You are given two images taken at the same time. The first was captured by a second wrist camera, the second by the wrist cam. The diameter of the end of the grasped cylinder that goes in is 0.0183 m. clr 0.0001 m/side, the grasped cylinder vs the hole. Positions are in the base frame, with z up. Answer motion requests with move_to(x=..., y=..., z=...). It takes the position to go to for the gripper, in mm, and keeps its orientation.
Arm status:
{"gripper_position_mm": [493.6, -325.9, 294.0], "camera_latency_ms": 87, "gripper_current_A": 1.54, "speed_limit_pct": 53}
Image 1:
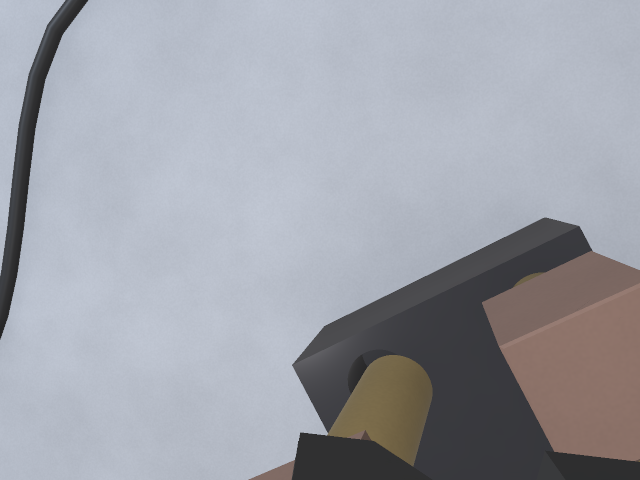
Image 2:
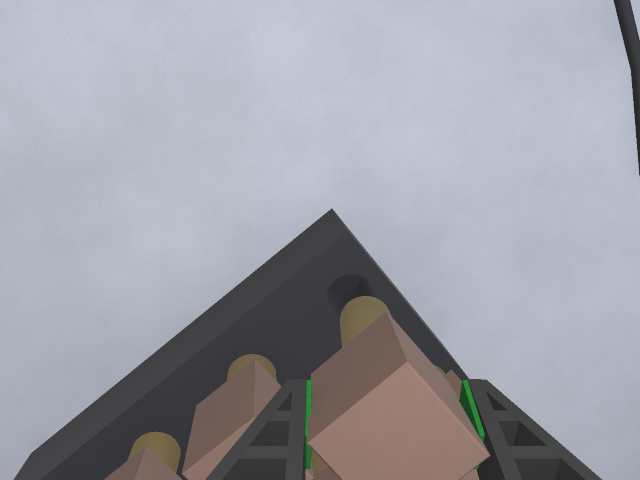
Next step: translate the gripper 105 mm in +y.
move_to(x=493.6, y=-220.9, z=294.0)
